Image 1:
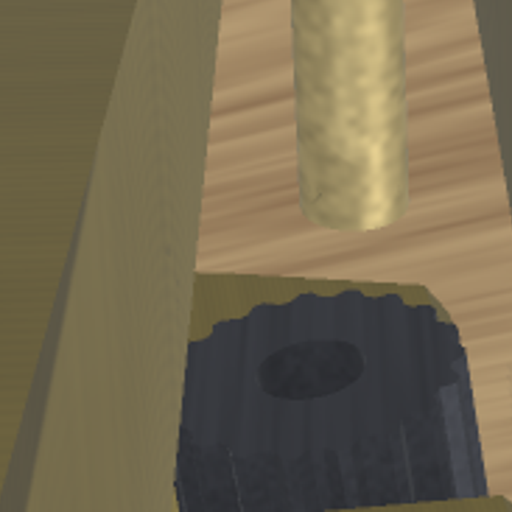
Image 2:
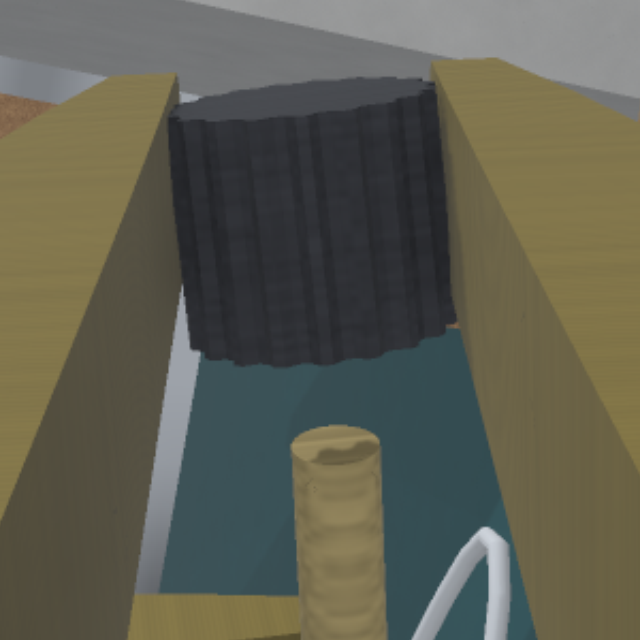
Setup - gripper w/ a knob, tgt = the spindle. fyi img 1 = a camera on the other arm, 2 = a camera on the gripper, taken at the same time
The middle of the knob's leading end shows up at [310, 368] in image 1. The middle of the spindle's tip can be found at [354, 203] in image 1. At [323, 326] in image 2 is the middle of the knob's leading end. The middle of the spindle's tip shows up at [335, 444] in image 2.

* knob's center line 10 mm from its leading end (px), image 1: [333, 493]
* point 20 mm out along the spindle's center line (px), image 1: [363, 454]
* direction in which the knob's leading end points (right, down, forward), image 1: [-0.16, -0.96, -0.24]
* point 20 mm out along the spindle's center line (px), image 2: [325, 220]
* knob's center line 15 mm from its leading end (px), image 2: [303, 144]
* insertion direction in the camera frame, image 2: [0.05, 0.97, 0.25]
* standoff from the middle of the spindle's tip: 12.1 mm
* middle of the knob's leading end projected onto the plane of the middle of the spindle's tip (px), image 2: [329, 464]
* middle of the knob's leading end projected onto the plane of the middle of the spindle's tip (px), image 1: [303, 213]
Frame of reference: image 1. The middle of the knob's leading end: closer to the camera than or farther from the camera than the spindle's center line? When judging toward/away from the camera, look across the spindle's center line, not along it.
closer
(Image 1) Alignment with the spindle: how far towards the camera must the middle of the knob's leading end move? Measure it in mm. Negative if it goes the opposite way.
-1.1
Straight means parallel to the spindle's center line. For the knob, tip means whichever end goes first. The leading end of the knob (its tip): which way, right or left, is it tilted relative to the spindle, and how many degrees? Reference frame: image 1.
Left, 6.8°
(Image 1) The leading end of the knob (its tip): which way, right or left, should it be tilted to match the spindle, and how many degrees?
Right, 6.8°
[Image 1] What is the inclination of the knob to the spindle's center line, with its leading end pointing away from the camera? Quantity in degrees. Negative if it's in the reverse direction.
+2.6
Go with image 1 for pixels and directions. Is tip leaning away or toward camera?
away
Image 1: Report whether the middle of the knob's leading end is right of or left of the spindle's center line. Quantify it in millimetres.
left, 3.5 mm
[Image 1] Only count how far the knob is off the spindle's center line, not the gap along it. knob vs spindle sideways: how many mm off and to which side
3.5 mm, left
